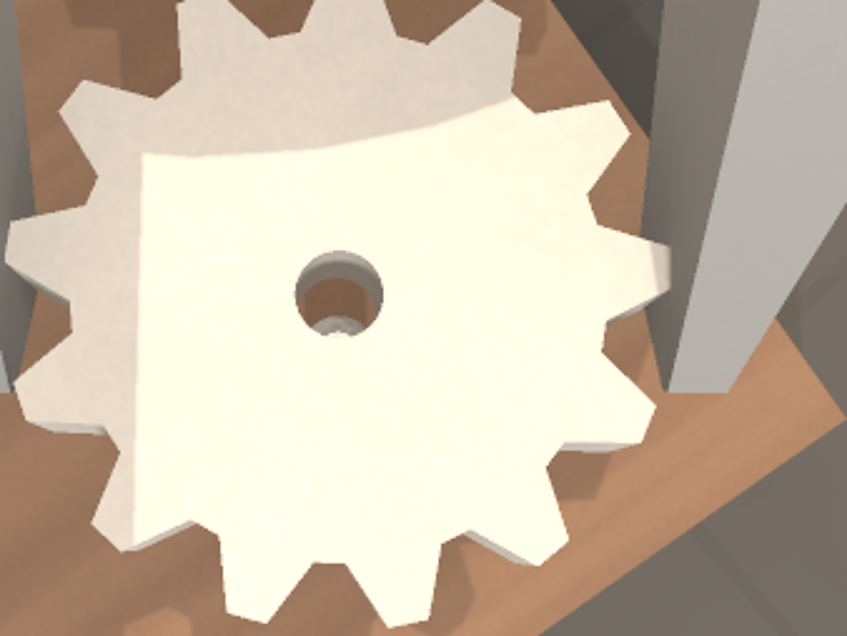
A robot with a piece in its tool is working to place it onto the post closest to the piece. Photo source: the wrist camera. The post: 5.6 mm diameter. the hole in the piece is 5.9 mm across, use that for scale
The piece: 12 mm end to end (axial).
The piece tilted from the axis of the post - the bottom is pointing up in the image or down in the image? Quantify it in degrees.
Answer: Down, 2°
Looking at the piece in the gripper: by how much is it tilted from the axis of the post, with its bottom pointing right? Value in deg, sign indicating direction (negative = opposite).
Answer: -1
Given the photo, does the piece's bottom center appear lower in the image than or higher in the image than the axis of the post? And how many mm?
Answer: Higher, 2.4 mm
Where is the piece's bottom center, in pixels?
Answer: x=336, y=317
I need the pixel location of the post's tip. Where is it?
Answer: x=338, y=351
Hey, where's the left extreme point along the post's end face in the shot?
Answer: x=318, y=351
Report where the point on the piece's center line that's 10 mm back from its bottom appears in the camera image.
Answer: x=338, y=298
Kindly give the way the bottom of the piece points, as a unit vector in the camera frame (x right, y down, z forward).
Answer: [-0.02, 0.05, 1.00]
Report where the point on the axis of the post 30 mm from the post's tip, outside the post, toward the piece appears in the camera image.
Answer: x=335, y=311
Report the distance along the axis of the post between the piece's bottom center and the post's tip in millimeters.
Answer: Can't tell exactly from nearly end-on: probably 0 to 7 mm. A look from the side would help.
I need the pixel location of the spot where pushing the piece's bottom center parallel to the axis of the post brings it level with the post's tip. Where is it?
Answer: x=336, y=319
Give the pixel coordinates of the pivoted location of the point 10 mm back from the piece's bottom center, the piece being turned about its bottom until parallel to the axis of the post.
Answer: x=335, y=303
